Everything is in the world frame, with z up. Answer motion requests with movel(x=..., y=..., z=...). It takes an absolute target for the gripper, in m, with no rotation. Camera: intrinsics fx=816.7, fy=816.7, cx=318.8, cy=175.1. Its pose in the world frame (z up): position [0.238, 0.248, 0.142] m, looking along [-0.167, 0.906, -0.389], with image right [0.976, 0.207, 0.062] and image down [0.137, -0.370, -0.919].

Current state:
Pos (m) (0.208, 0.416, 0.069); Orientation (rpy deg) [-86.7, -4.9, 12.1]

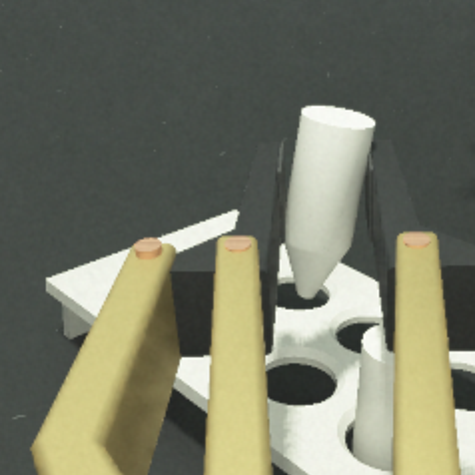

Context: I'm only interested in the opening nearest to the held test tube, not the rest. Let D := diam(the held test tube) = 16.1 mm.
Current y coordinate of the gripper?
0.416 m

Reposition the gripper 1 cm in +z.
movel(x=0.208, y=0.416, z=0.079)
